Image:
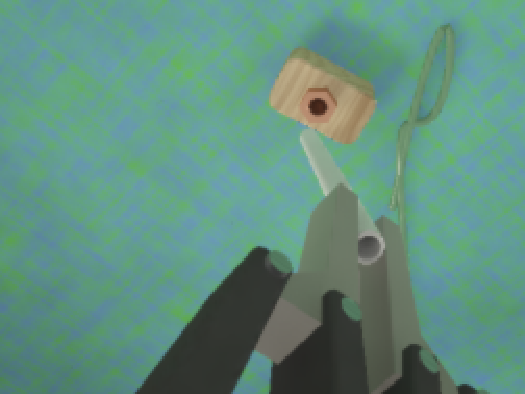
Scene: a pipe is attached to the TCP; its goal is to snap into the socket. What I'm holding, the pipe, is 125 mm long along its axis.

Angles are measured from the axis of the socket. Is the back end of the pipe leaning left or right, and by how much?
Right, 8°

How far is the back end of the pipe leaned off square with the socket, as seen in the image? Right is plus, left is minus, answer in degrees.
8°

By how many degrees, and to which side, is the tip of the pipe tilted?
8° to the left

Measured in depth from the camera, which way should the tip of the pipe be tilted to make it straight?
Toward the camera
